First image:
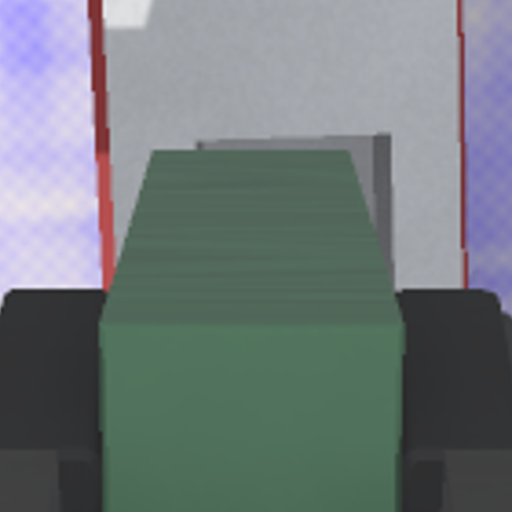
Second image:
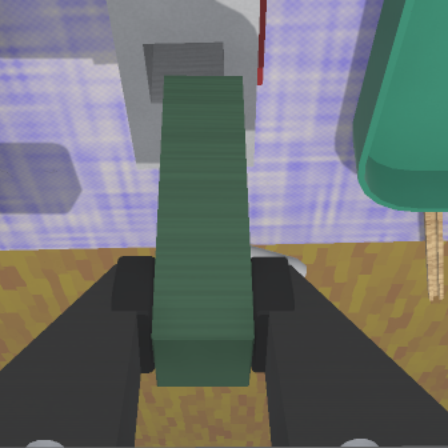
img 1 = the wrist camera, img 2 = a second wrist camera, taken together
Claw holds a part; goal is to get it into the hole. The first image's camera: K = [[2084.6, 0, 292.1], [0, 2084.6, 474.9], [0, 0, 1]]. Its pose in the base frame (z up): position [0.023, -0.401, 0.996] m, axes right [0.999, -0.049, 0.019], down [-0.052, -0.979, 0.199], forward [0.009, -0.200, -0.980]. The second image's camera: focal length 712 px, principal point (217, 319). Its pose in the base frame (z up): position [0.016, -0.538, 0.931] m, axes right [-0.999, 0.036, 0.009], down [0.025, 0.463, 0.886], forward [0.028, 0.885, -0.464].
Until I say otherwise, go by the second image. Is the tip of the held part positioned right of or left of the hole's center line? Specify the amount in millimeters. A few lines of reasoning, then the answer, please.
Tip at (203, 106), hole at (185, 74)
Gap along the axis ≈ 10.0 mm
Pushed straight in, it lands at (203, 74)
Its miss has a component of 17.9 px right
Scale that way ≈ 4.29 px/mm
Offset = 17.9 / 4.29 = 4.2 mm
So: Right, 4.2 mm
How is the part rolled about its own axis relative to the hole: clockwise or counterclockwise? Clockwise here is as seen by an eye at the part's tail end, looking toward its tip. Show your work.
Across its tip, its midline runs from (165, 105) to (240, 106)
Matched to the hole, that would run from (165, 107) to (240, 105)
So it's rolled about 2° clockwise
So: Clockwise
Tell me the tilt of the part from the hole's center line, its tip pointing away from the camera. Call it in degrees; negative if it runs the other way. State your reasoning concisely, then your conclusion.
Tip at (203, 106)
50 mm back along its center line: (203, 284)
If it were straight, that would be at (203, 298)
The difference has a component of 12.8 px closer to the camera
At about 2.61 px/mm, that's 12.8 / 2.61 = 4.9 mm
Its tail end leans asin(4.9 / 50) = 6° that way, so its tip points farther from the camera
So: 6
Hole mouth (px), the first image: (296, 235)
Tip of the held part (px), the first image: (250, 246)
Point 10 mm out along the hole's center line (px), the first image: (298, 245)
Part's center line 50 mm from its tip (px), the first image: (251, 392)
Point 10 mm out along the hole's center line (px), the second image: (184, 106)
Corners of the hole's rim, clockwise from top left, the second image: (142, 43), (223, 42), (224, 101), (150, 103)
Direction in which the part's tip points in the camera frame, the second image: [-0.01, -0.84, 0.55]
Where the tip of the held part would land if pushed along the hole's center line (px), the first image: (251, 236)
